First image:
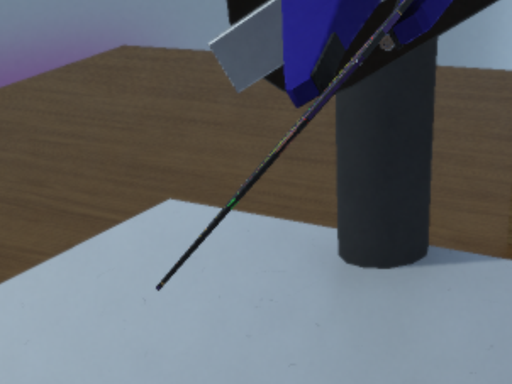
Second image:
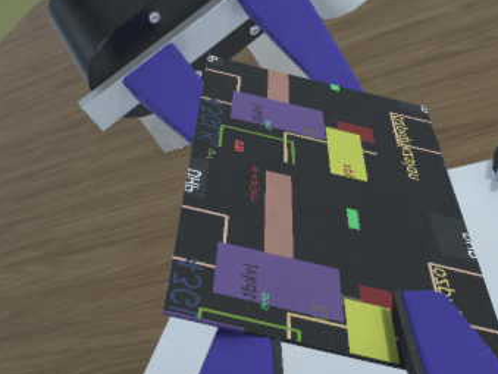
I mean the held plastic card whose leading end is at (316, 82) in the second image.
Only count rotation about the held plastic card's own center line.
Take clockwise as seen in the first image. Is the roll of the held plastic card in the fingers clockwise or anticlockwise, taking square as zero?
Anticlockwise
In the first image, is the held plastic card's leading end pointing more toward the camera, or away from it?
Toward
